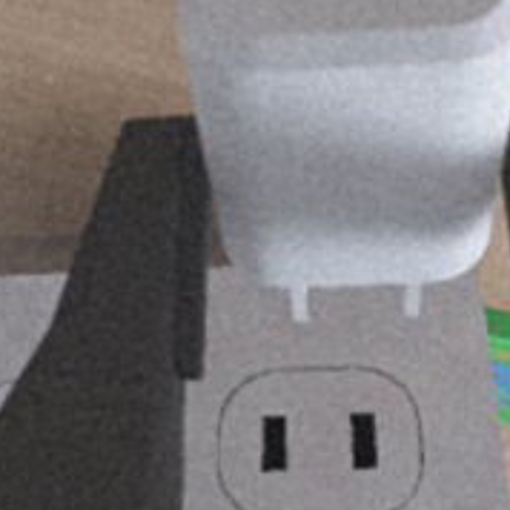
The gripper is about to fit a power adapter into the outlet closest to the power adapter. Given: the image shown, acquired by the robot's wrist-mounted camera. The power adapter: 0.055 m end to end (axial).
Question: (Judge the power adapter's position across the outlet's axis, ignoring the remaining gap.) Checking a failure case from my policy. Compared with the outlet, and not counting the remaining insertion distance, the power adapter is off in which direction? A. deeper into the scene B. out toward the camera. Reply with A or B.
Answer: A

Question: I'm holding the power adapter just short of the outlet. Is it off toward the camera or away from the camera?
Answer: It's off away from the camera.

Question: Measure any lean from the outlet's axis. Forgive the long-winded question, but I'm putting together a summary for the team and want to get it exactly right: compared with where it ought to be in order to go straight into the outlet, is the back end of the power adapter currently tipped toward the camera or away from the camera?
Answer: Toward

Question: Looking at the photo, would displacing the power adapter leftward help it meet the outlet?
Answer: Yes
